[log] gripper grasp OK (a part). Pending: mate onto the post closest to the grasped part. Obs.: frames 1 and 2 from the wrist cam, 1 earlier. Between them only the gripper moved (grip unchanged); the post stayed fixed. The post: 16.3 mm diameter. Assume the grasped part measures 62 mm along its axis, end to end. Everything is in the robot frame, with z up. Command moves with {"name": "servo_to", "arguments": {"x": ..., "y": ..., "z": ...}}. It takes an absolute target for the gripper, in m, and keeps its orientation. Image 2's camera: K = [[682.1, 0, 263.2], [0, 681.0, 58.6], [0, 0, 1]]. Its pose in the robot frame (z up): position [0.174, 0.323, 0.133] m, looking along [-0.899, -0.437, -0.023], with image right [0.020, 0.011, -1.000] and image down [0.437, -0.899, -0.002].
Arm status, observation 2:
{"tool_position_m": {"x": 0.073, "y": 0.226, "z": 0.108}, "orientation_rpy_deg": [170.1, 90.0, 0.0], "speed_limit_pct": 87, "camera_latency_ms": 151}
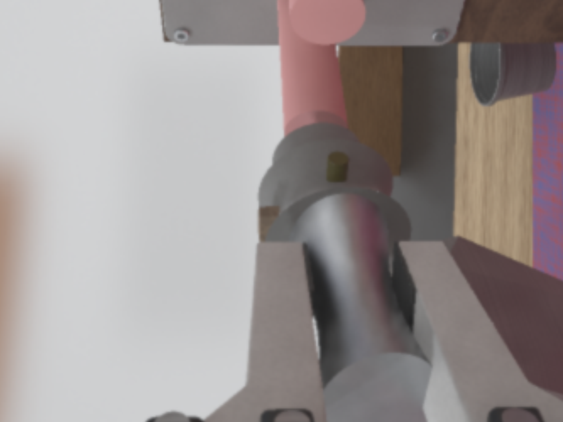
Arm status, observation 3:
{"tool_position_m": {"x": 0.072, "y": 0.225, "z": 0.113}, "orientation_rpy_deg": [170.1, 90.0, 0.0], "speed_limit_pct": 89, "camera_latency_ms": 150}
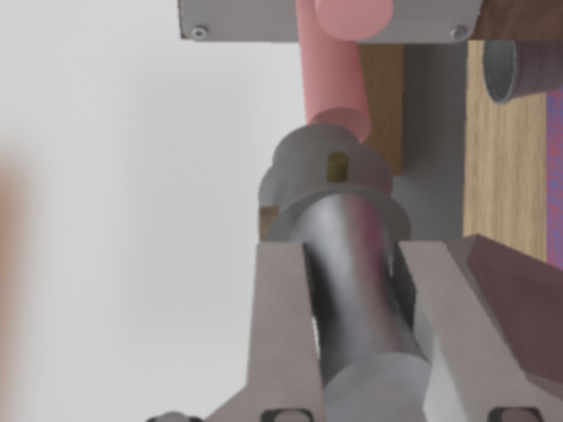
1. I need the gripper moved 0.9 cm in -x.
{"name": "servo_to", "arguments": {"x": 0.063, "y": 0.225, "z": 0.113}}
